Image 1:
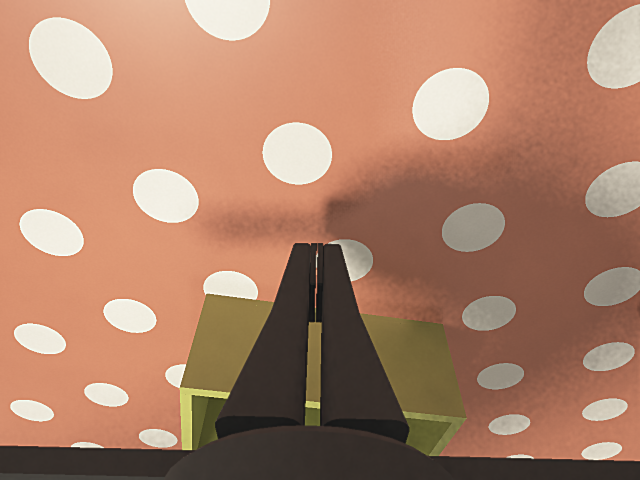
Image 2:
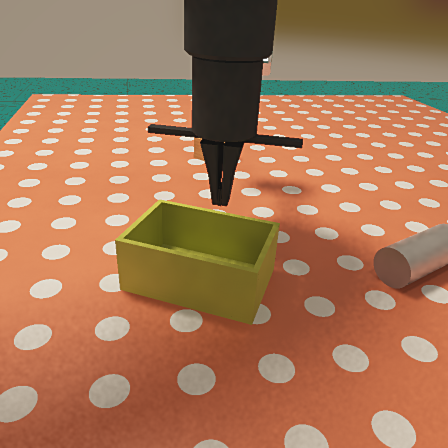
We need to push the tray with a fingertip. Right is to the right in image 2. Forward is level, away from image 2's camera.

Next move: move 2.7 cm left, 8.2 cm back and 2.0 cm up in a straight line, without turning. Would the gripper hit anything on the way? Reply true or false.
true
